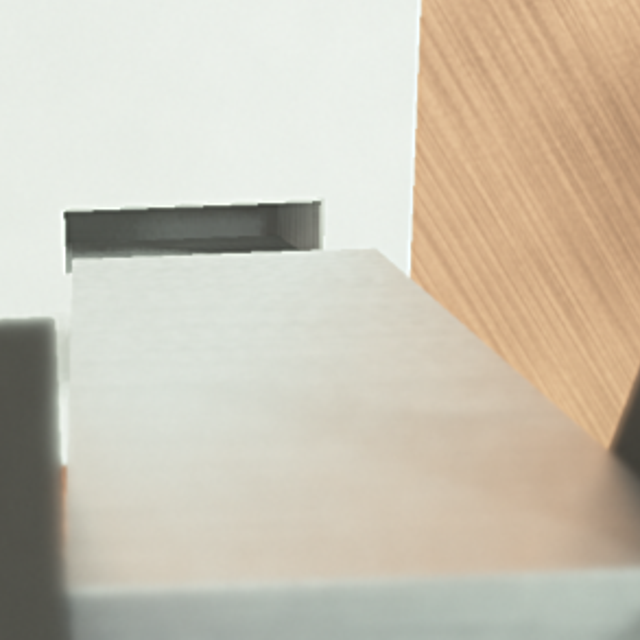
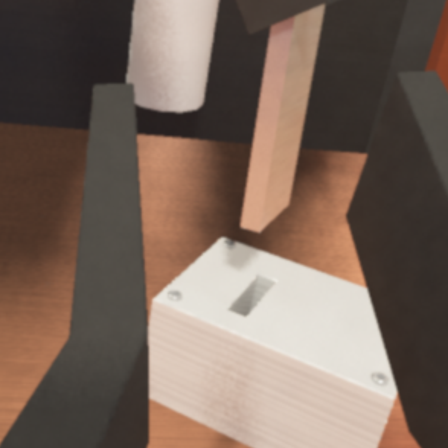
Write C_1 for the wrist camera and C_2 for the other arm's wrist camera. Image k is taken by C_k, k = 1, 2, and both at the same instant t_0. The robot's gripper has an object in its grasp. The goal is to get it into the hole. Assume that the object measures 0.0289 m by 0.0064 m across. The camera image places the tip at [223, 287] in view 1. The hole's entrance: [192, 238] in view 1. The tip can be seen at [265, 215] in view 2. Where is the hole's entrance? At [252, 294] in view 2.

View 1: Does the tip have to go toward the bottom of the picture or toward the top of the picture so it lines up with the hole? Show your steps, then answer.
Tip at [223, 287], hole at [192, 238]
Gap along the axis ≈ 30.6 mm
Pushed straight in, it lands at [193, 251]
Its miss has a component of 13.3 px toward the bottom of the picture
Scale that way ≈ 8.87 px/mm
Offset = 13.3 / 8.87 = 1.5 mm
Final answer: up

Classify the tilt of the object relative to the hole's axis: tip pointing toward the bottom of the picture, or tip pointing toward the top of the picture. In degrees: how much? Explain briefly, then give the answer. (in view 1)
Tip at [223, 287]
50 mm back along its center line: [294, 433]
If it were straight, that would be at [313, 392]
The difference has a component of 40.7 px toward the bottom of the picture
At about 15.36 px/mm, that's 40.7 / 15.36 = 2.6 mm
Its rear end leans asin(2.6 / 50) = 3° that way, so its tip points toward the top of the picture
Final answer: up, 3°
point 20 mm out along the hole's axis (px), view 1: [211, 258]
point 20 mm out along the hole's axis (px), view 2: [263, 244]
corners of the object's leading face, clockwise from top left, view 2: [240, 227], [271, 200], [288, 204], [259, 232]
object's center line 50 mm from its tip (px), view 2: [290, 65]
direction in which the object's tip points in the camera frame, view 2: [-0.08, 0.91, 0.41]
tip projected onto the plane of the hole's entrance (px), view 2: [248, 292]

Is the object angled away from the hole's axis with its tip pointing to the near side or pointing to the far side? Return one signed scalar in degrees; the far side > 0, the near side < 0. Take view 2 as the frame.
-2

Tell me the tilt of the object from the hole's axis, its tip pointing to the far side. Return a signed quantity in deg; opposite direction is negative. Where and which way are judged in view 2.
-2

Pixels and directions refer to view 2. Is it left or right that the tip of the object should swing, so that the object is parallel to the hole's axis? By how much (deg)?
left, 3°
